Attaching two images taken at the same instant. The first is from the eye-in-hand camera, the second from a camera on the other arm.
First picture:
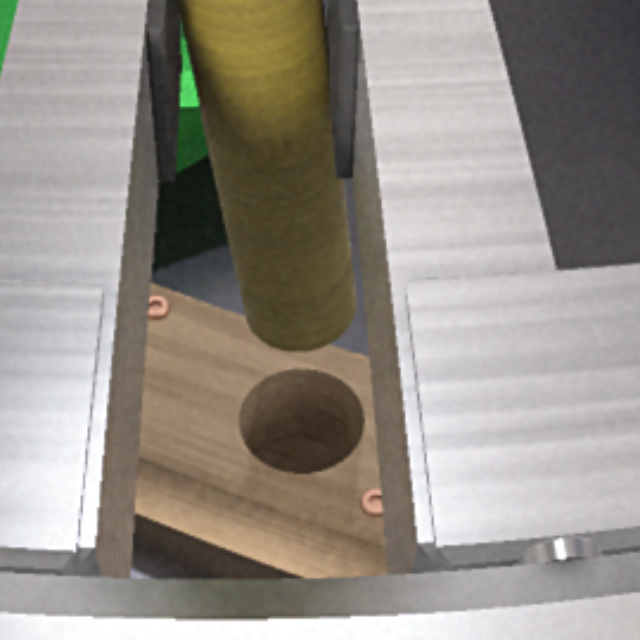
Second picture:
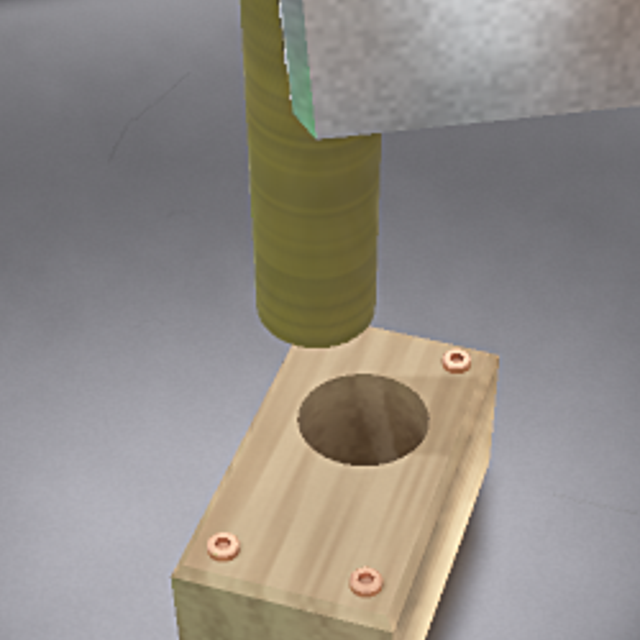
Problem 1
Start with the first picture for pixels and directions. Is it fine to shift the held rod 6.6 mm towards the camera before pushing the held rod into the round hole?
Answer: Not yet. Swing the held rod's top 6° right, pivoting on its tip. Then make that move, and push it straight in.
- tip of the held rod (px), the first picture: (300, 306)
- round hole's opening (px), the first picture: (301, 420)
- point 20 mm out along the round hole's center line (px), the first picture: (303, 352)
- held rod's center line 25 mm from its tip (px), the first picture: (283, 198)
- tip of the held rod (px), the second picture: (316, 304)
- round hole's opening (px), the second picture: (363, 418)
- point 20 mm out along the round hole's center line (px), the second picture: (364, 313)
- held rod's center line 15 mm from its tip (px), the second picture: (315, 221)
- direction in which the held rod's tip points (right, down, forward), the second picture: [-0.06, 0.58, 0.81]
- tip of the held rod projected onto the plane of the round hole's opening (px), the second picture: (318, 423)
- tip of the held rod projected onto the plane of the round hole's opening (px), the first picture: (298, 384)
